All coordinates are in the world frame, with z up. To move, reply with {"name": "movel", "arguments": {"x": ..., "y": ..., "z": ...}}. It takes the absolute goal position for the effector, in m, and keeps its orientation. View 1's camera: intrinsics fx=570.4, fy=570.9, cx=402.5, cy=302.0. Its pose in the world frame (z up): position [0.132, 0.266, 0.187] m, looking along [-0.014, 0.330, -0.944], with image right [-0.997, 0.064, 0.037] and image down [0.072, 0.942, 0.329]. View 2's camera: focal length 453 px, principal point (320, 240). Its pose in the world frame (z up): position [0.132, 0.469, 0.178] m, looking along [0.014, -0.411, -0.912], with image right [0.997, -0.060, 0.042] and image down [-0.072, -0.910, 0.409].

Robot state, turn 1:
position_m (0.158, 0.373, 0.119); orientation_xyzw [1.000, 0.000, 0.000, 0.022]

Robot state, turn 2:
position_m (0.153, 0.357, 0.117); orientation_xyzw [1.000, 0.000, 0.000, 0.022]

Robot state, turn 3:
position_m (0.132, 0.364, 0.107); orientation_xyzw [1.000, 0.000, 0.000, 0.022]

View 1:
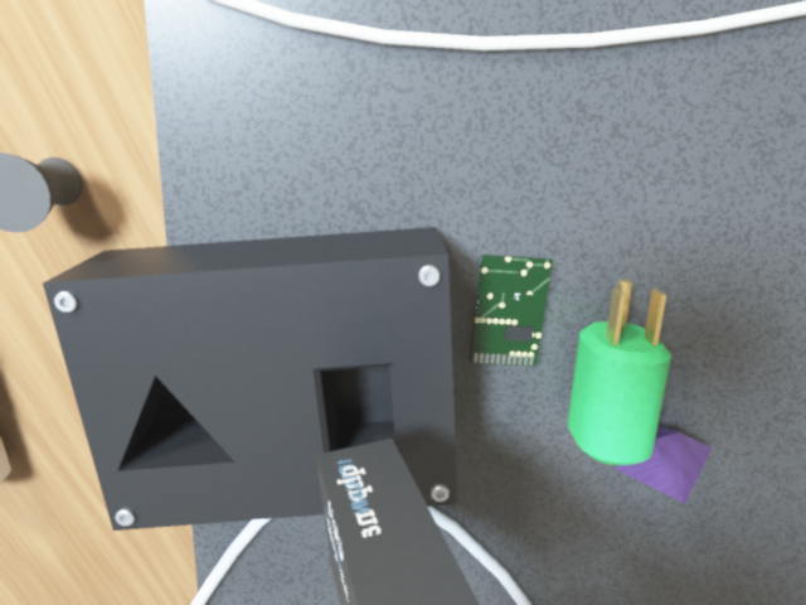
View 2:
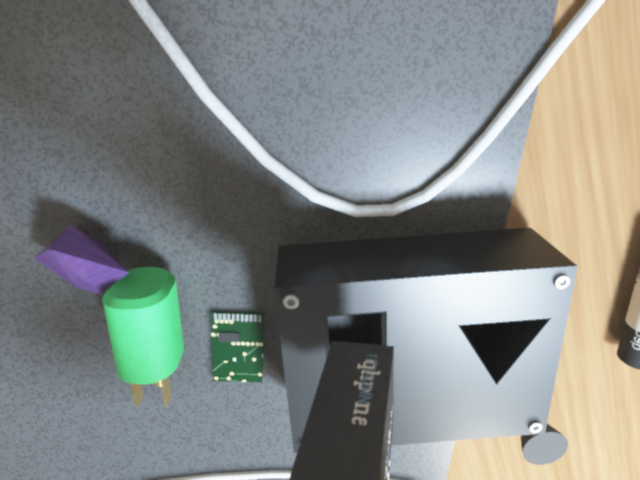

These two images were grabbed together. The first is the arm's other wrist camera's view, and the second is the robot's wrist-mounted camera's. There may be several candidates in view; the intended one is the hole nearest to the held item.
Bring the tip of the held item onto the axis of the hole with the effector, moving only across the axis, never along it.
{"name": "movel", "arguments": {"x": 0.132, "y": 0.356, "z": 0.107}}
